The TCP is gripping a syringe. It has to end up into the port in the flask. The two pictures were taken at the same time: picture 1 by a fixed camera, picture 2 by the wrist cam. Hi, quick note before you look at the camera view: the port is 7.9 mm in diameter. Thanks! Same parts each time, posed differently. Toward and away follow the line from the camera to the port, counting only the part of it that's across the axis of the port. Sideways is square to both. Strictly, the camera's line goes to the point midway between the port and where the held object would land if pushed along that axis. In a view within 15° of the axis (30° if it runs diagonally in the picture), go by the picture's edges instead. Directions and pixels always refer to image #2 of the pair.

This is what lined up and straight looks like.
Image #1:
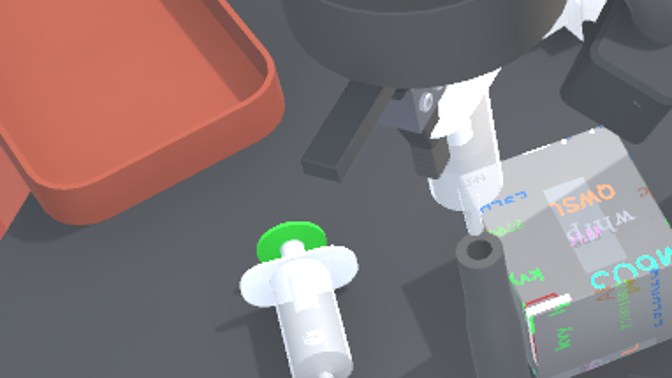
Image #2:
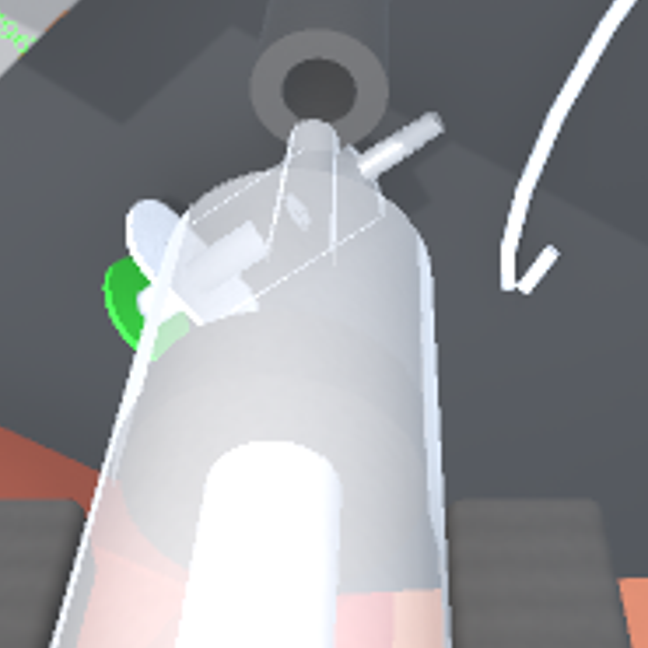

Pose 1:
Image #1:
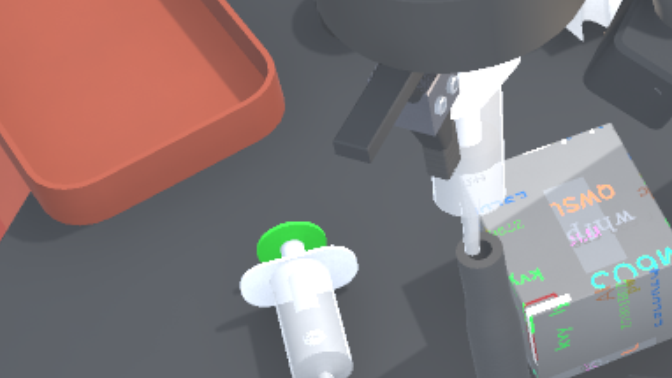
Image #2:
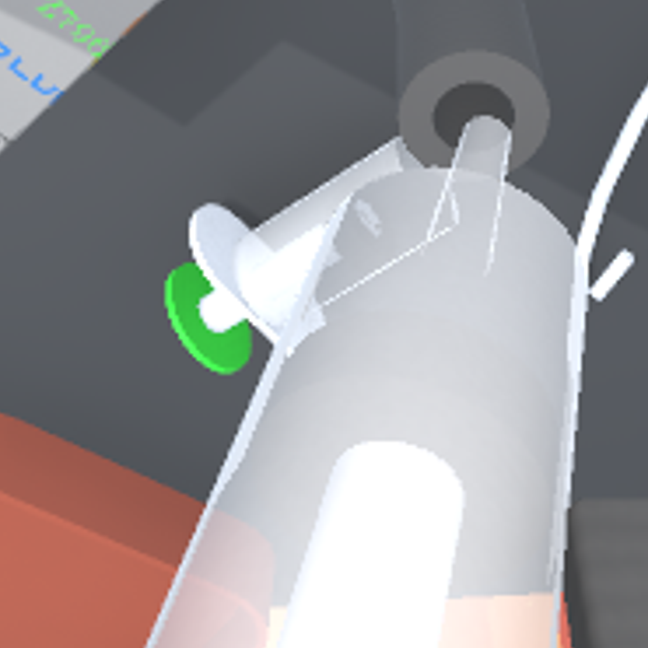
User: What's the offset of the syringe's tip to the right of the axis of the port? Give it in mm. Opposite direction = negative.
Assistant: 1.0

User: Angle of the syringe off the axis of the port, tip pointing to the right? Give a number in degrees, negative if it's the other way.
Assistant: 12
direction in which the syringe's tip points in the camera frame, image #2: [0.20, -0.49, 0.85]

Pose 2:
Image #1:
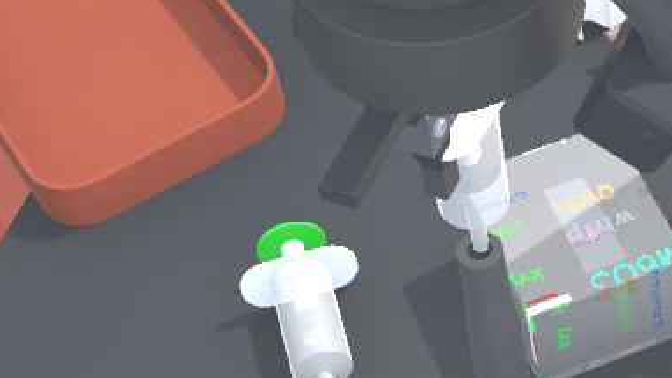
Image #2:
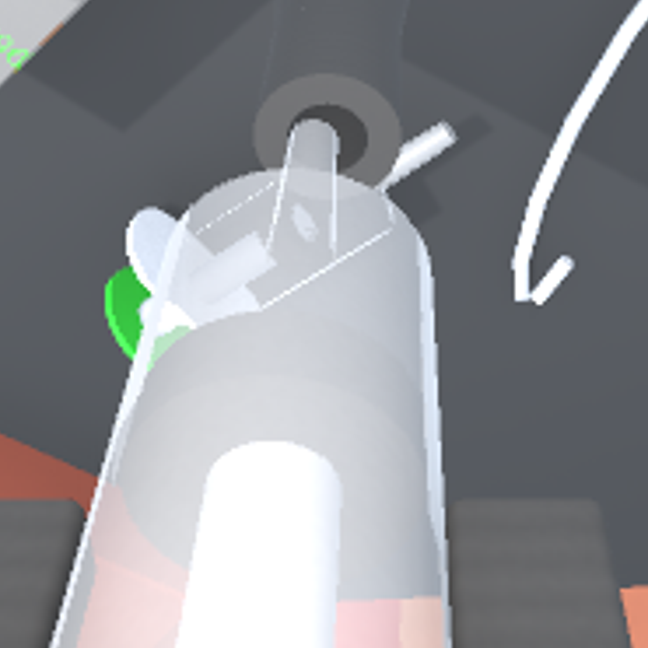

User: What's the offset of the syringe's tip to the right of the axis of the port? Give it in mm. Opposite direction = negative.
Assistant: -1.3

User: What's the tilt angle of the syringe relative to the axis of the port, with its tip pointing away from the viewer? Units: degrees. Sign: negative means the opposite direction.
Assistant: 1

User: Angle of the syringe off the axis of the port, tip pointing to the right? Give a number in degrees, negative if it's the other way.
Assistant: 0
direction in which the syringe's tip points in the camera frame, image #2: [0.00, -0.48, 0.88]

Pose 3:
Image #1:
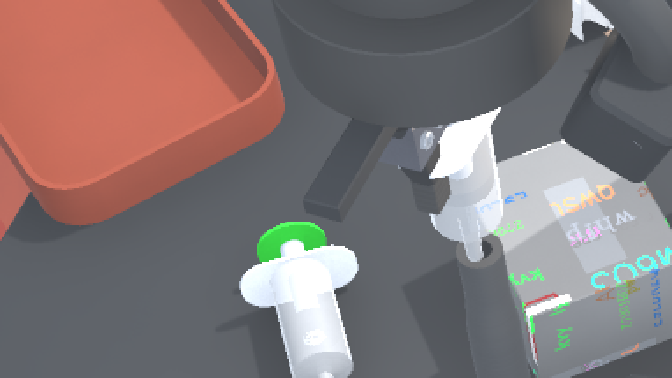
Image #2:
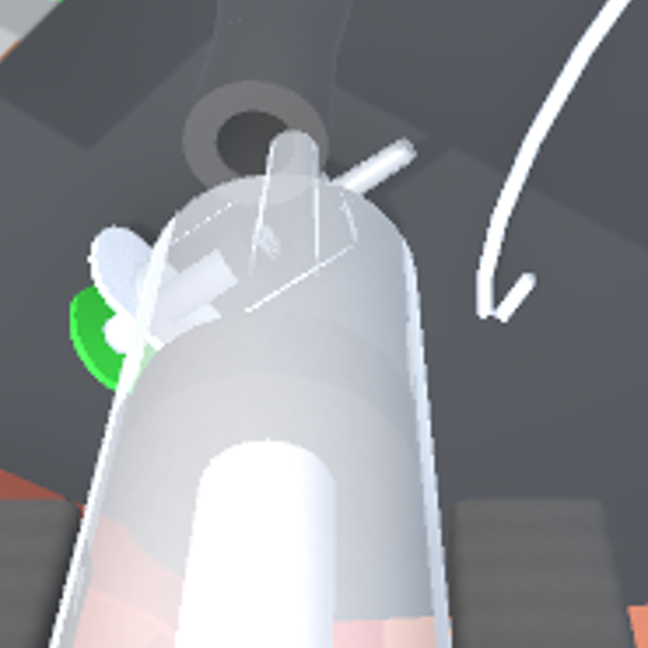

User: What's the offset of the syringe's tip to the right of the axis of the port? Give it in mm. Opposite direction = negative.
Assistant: 3.8

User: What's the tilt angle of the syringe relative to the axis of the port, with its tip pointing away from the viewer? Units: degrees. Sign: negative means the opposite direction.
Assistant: 2

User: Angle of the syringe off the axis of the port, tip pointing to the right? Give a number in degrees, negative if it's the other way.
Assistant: -2
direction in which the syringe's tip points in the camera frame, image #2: [-0.04, -0.45, 0.89]

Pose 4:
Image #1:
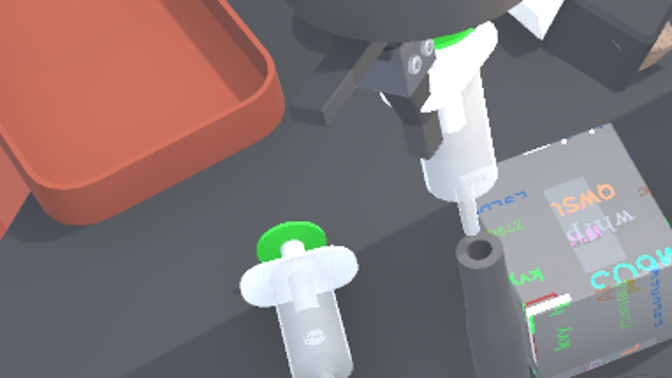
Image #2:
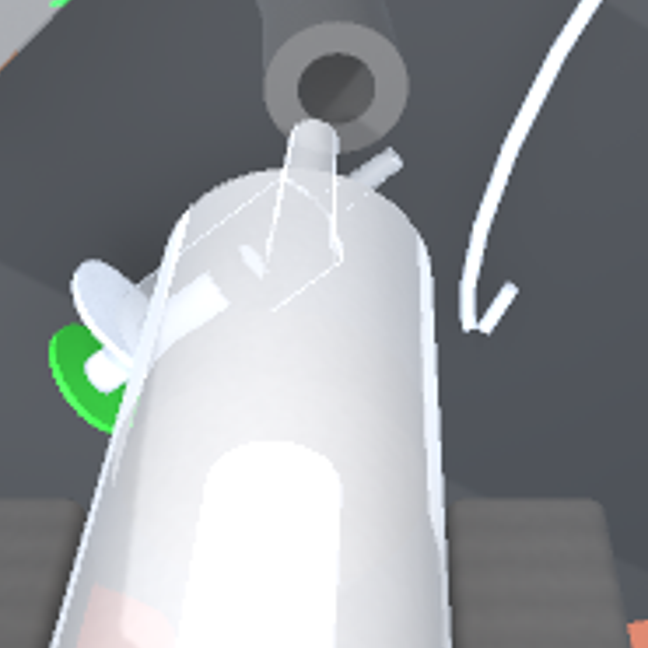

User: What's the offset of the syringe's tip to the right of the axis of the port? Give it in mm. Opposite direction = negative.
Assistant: -3.0

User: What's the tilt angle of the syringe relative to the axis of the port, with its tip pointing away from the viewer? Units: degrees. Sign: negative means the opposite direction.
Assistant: -3

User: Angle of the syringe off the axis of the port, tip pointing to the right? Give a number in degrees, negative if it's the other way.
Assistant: 7
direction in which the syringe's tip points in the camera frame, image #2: [0.00, -0.48, 0.88]

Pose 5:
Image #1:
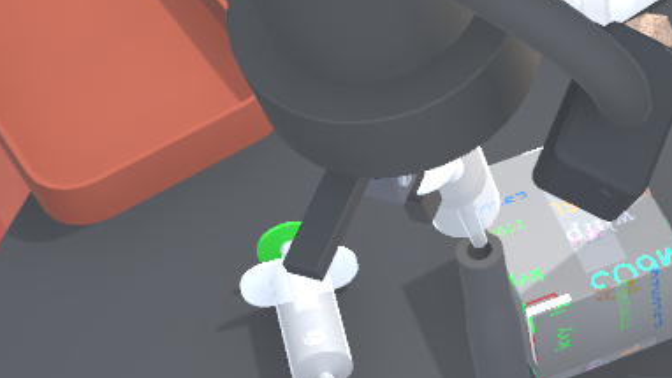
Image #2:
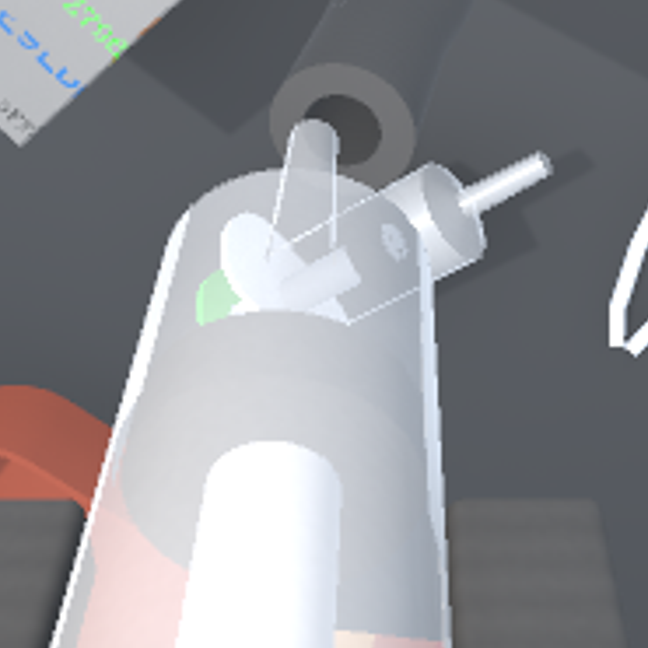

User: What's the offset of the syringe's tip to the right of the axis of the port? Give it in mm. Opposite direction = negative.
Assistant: -2.1

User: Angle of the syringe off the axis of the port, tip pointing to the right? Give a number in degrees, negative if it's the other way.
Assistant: -10
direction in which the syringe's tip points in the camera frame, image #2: [0.00, -0.48, 0.88]
